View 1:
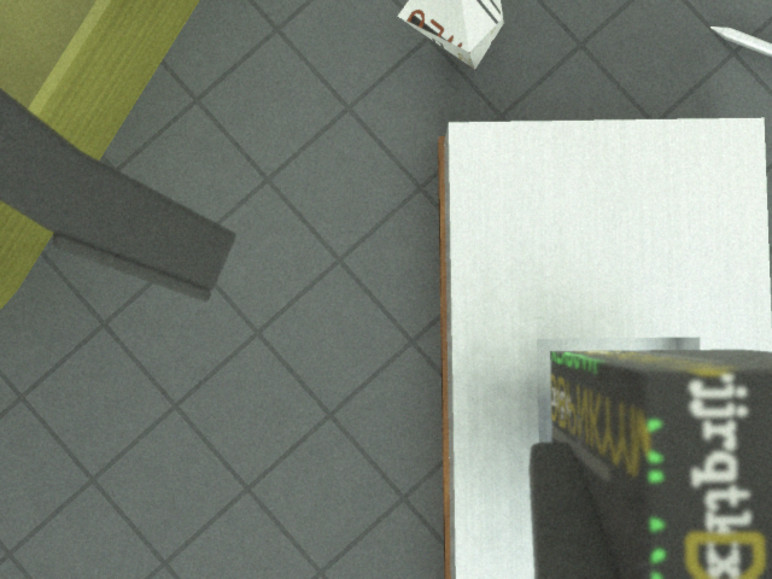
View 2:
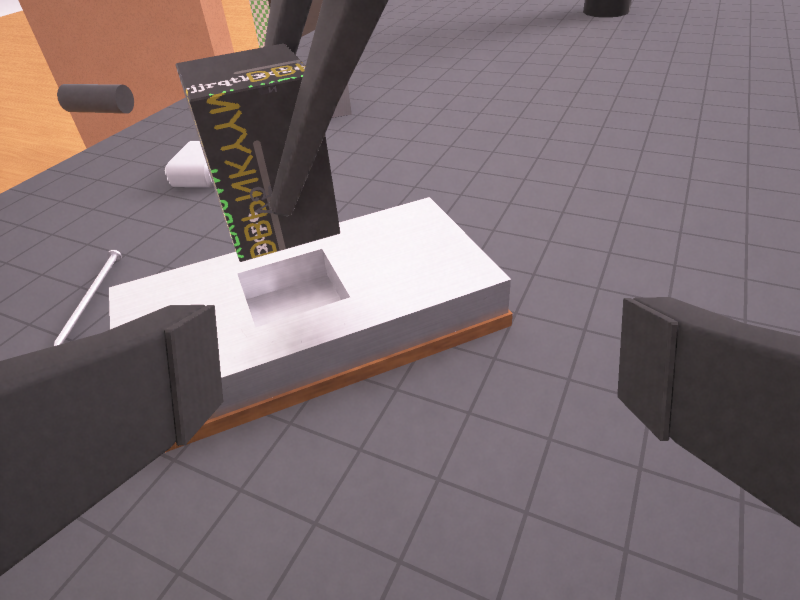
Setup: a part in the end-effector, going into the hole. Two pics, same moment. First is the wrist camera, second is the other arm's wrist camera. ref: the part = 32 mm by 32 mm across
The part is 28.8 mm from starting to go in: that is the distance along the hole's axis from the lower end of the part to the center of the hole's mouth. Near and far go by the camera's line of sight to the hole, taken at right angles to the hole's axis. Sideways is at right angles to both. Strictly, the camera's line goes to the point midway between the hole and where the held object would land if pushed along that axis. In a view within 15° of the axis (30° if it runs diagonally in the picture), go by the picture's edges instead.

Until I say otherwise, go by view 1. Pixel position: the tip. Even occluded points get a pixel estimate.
(647, 445)
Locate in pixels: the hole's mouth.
(620, 419)
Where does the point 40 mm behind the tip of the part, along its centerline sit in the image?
(764, 507)
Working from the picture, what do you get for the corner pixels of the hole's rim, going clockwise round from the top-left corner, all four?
(536, 338), (700, 336), (705, 501), (540, 503)
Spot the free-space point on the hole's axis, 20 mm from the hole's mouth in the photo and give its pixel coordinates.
(654, 434)
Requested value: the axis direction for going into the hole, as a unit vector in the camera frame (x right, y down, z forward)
[0.01, 0.05, 1.00]
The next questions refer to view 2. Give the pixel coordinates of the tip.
(279, 223)
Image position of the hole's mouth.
(291, 284)
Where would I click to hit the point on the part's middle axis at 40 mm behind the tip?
(250, 102)
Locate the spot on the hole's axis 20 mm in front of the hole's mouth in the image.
(280, 239)
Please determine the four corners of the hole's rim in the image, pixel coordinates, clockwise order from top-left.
(237, 273), (322, 248), (350, 297), (255, 327)
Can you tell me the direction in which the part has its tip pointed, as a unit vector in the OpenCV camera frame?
[0.06, 0.75, 0.65]
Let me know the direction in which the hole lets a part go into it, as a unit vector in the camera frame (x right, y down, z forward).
[0.07, 0.76, 0.64]
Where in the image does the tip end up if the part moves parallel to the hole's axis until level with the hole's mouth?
(295, 291)
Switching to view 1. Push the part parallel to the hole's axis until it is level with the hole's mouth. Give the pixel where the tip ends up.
(600, 422)
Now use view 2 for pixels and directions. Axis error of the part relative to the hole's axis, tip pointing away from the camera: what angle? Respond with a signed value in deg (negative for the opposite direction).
1
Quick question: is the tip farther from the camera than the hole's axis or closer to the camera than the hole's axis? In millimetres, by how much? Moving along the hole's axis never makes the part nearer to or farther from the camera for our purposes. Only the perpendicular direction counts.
Closer, 4.2 mm
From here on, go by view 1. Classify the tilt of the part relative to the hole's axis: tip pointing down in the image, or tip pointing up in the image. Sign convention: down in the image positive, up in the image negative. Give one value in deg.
-1
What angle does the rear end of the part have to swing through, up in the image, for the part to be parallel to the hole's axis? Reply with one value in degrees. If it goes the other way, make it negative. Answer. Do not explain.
1
